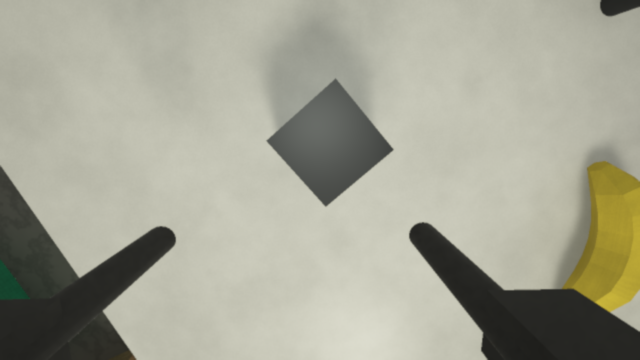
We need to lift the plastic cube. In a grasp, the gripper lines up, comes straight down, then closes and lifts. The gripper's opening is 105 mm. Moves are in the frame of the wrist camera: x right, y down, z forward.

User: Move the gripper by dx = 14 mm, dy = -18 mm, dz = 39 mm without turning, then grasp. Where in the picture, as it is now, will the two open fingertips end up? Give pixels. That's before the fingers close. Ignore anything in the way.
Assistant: (232, 193) and (411, 191)

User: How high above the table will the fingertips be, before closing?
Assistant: 24 mm

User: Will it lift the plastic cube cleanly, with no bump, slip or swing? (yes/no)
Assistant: no

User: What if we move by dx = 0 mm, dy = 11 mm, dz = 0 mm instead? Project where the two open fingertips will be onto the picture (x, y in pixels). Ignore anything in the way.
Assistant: (176, 262) and (408, 258)

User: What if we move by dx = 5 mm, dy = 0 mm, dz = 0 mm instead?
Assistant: (188, 237) and (420, 234)

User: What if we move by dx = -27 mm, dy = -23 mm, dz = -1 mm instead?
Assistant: (113, 187) and (348, 184)

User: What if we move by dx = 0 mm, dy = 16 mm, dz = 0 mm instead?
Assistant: (176, 274) and (408, 270)
